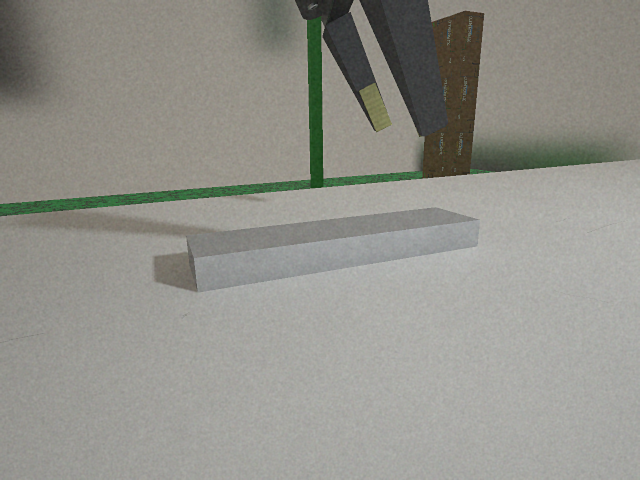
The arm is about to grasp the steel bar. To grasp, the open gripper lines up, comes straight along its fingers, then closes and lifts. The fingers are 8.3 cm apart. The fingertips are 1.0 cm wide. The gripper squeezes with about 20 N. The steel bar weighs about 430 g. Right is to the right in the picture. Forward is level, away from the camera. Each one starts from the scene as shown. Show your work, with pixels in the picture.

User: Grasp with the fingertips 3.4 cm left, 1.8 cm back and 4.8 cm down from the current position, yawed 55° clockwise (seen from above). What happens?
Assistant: Open fingertips: [248, 261] and [392, 226]
Their height above the table: 0.6 cm
Way in: a finger hits the steel bar at [236, 241].
Answer: A finger hits the steel bar on the way in.

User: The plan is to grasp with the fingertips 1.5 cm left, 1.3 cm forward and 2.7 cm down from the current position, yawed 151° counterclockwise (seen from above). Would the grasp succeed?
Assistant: Open fingertips: [332, 198] and [388, 175]
Their height above the table: 2.7 cm
Way in: clear.
Between the pads: nothing. They close 1.3 cm short of it.
Answer: No
